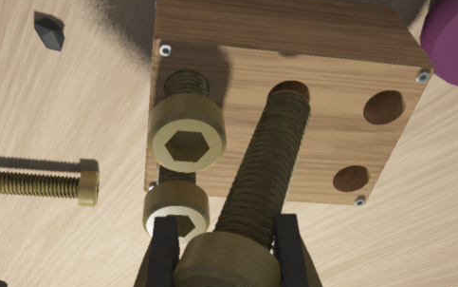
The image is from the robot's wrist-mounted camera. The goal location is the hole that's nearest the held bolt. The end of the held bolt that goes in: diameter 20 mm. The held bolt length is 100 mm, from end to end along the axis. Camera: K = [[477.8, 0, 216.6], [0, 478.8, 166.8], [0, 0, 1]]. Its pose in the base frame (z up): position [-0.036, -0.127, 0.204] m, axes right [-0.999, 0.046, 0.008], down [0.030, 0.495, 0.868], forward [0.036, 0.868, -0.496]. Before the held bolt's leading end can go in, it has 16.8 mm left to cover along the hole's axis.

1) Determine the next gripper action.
Tilt the held bolt's rear end 19.4 deg right and 7.2 deg away from the camera, pivoting on its tip. Move the held bolt 0.0011 m right and 0.0077 m away from the camera. Then guide it straight in.

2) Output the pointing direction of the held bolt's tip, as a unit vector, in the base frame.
[-0.29, 0.31, -0.91]

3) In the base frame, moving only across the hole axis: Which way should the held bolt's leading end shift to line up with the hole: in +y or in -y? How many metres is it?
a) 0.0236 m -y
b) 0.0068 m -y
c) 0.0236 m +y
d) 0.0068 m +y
d

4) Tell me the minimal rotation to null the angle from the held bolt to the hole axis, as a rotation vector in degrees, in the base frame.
[-1, -20, -6]

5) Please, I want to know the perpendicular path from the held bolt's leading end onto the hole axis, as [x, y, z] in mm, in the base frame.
[-3.1, 6.8, 1.9]
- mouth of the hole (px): [288, 99]
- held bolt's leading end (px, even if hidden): [288, 108]
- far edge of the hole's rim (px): [293, 115]
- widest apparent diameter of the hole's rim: 45 px
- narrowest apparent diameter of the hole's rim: 35 px
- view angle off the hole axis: 36.6 deg
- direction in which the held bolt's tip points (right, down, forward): [0.30, -0.64, 0.70]
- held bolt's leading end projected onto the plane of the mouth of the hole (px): [282, 86]
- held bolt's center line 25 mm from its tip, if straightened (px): [299, 146]
